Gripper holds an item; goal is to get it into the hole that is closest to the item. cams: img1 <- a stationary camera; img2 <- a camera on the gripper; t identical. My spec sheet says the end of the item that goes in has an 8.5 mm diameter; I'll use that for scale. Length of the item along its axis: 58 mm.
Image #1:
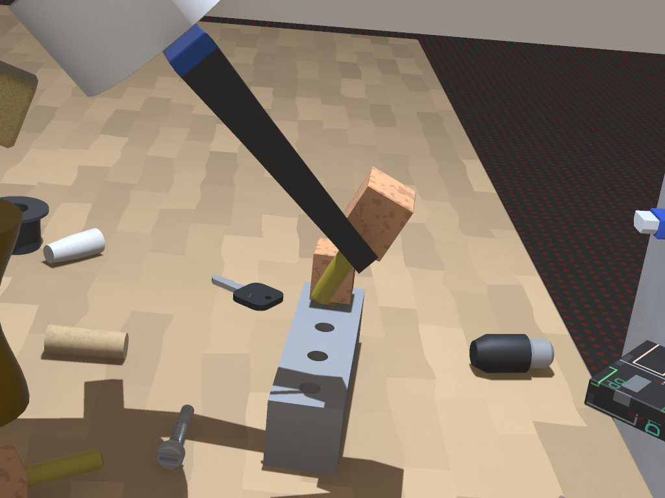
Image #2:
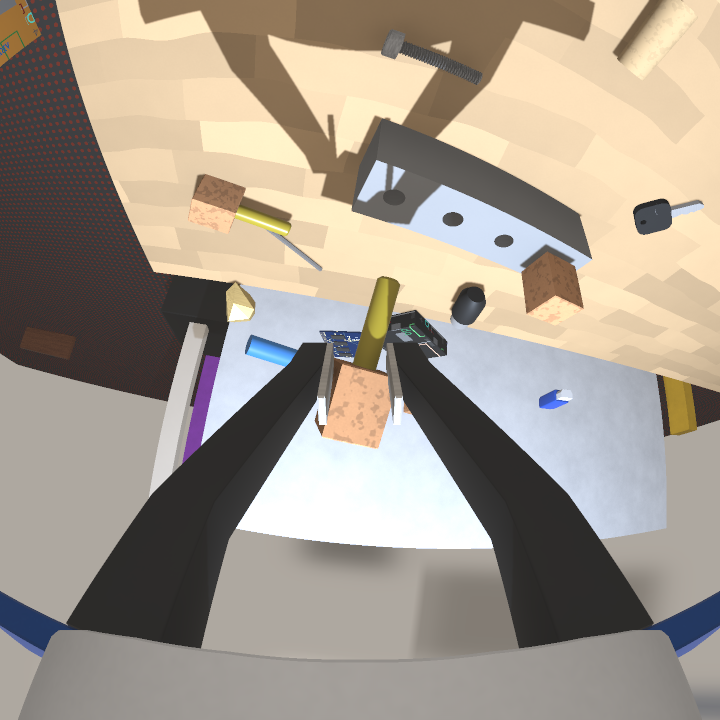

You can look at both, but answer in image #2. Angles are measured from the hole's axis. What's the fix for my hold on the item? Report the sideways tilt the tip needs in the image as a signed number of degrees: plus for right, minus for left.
-11°
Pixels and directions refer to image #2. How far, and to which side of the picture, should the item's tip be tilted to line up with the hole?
11° to the left
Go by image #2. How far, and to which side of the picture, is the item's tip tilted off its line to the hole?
11° to the right
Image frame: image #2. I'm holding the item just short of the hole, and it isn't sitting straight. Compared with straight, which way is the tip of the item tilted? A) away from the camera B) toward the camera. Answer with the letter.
B
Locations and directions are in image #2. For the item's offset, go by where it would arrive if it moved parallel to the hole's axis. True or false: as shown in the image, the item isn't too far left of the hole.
True
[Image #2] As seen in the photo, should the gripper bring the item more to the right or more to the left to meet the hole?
It should bring it more to the left.
